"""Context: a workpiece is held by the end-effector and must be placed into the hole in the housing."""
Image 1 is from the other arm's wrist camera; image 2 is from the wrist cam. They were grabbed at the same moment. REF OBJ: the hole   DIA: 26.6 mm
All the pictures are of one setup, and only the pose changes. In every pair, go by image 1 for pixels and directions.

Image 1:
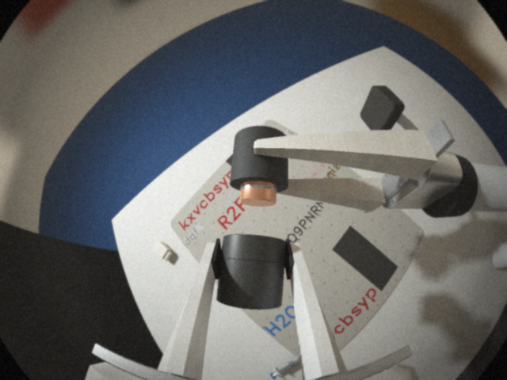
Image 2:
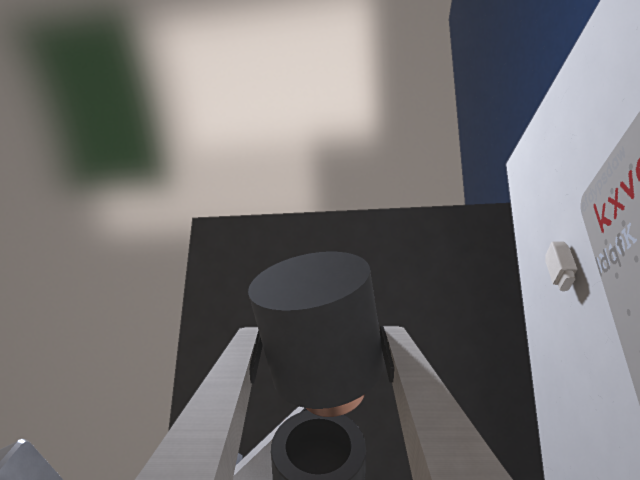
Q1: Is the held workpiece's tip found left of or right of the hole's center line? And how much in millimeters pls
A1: 0.3 mm right

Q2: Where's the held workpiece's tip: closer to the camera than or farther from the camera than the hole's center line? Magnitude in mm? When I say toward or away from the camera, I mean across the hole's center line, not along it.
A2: 6.0 mm farther

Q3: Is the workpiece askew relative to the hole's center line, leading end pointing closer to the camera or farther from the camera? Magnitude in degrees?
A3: 10 degrees farther

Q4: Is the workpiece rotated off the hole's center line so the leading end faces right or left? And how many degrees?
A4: 1 degree right

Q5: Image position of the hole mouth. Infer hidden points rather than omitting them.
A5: (254, 240)

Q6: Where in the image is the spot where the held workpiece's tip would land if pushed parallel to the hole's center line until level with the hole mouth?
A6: (254, 241)

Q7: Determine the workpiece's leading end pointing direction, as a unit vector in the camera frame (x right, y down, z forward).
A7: [-0.06, 0.97, -0.25]

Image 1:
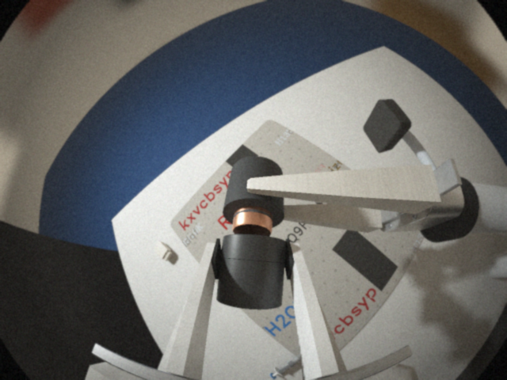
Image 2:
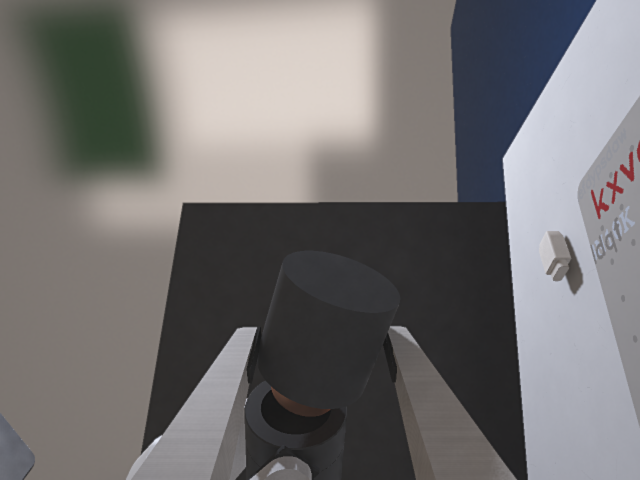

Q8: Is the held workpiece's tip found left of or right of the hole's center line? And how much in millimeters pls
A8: 2.0 mm left

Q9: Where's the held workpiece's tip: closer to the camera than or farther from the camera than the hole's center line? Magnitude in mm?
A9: 2.4 mm farther

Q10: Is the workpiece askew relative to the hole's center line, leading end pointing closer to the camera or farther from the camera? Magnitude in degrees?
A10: 14 degrees closer

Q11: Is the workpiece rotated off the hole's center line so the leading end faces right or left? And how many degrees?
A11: 0 degrees

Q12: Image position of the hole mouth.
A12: (254, 240)

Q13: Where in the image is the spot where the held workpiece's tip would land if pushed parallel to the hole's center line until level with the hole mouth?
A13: (251, 240)

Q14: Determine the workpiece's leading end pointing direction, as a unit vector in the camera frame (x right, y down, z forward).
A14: [-0.07, 0.78, -0.62]
